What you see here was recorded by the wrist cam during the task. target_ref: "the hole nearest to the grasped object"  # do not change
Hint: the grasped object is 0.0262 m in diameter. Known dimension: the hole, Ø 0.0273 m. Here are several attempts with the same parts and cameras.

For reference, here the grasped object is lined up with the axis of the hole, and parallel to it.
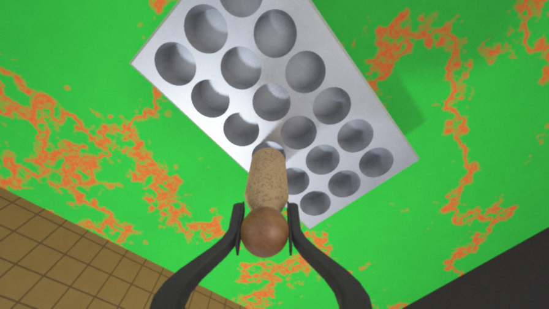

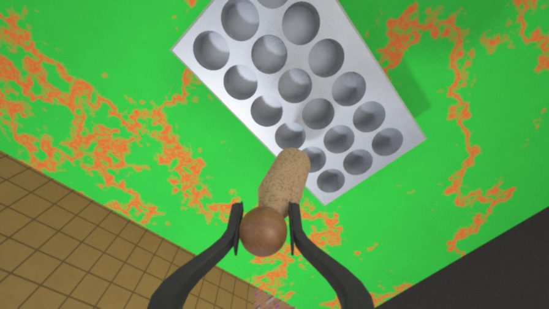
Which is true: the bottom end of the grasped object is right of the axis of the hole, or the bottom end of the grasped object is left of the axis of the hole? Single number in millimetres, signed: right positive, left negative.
-1.0
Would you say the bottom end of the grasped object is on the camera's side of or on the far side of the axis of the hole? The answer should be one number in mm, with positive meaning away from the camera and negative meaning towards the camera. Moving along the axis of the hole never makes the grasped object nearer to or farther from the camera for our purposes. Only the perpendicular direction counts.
6.4
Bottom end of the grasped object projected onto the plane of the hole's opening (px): (290, 143)
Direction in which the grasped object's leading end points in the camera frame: [0.28, -0.43, 0.86]

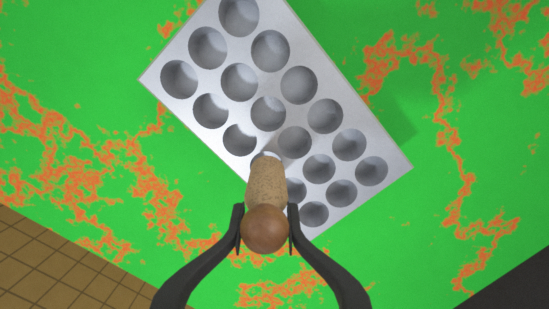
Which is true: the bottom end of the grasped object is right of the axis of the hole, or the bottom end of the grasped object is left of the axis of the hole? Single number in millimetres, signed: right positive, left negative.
1.3
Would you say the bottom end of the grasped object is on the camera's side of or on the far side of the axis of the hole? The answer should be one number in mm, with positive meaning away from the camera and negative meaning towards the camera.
-1.7
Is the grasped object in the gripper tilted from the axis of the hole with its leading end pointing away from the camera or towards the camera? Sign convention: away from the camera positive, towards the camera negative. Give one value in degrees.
1.0
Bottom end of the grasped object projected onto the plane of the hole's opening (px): (267, 165)
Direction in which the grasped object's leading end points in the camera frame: [-0.01, -0.32, 0.95]

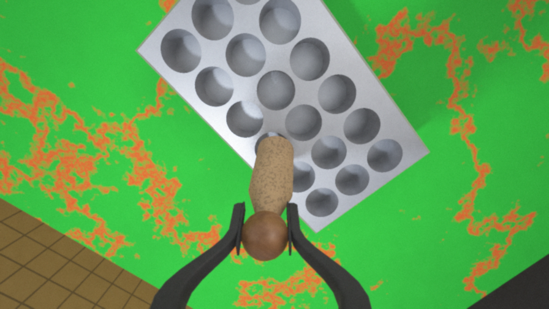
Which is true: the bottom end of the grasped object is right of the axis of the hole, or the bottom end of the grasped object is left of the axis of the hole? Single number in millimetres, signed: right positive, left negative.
2.5
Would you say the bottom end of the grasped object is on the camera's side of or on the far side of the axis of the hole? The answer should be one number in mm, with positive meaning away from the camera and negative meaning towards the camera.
-1.5
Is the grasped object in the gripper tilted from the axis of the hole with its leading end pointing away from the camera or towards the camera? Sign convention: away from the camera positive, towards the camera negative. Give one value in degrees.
-19.6
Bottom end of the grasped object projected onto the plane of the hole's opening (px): (275, 147)
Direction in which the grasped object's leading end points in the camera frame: [0.08, -0.61, 0.79]

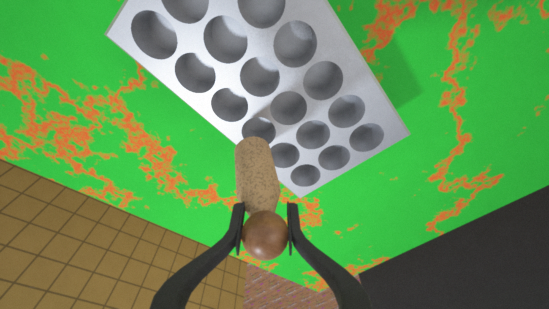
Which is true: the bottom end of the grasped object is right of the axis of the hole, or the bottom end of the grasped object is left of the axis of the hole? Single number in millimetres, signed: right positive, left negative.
-3.0
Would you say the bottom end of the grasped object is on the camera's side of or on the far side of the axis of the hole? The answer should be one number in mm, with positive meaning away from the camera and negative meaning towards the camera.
4.2
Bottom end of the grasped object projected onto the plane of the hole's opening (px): (254, 136)
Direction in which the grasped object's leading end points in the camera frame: [-0.17, -0.60, 0.78]

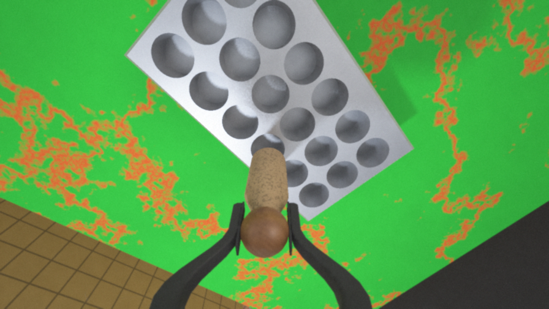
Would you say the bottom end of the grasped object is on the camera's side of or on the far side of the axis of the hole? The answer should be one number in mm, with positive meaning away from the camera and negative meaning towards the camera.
5.0
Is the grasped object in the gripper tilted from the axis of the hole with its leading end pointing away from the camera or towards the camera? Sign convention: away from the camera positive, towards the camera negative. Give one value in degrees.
0.2
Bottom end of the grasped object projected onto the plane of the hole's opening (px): (267, 155)
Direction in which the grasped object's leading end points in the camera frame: [0.00, -0.44, 0.90]
